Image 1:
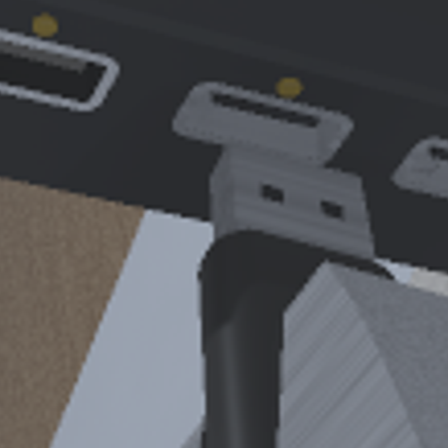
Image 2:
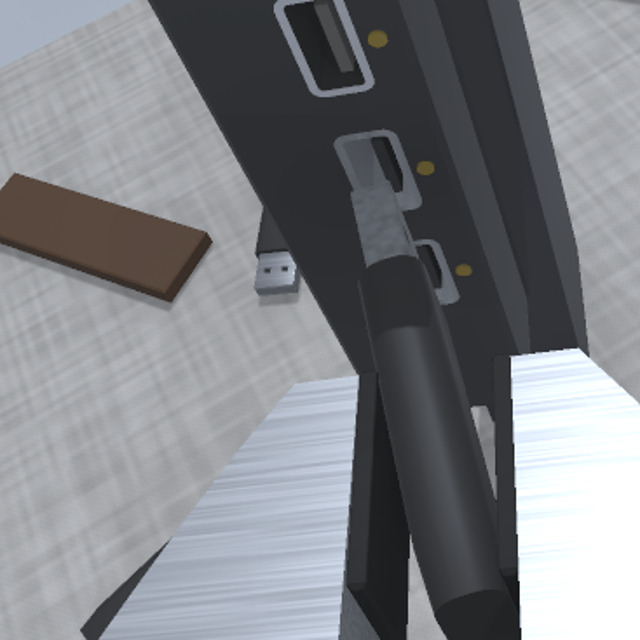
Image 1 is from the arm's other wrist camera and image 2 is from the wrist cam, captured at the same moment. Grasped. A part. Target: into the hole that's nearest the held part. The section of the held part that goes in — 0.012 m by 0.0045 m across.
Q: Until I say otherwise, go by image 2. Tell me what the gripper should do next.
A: Tilt the part's back end 11° to the left and 7° away from the viewer, pivoting on its leading end. Move the part 0.6 mm to the left and 1.6 mm toward the viewer. Then slide it straight in.
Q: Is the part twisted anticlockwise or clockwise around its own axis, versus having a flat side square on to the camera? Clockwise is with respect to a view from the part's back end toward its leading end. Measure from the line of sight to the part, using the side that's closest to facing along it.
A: anticlockwise
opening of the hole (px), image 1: [263, 124]
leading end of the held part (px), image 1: [285, 177]
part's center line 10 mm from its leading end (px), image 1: [295, 258]
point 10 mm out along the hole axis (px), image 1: [268, 219]
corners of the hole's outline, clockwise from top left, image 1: [205, 88], [343, 122], [317, 159], [181, 126]
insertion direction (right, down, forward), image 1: [-0.07, -0.72, 0.69]
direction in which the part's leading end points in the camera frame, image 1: [-0.11, -0.54, 0.83]
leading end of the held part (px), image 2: [383, 219]
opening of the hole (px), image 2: [379, 173]
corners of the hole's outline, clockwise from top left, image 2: [341, 141], [387, 134], [414, 203], [371, 209]
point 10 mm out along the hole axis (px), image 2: [377, 245]
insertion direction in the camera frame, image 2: [-0.02, -0.75, 0.66]
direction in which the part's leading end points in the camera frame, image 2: [-0.21, -0.66, 0.72]
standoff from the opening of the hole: 5.3 mm
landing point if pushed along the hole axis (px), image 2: [384, 182]
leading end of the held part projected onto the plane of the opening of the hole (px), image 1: [282, 128]
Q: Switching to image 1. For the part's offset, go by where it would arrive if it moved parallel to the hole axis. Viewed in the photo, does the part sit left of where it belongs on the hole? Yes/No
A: No
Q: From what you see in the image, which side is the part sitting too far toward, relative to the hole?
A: The right
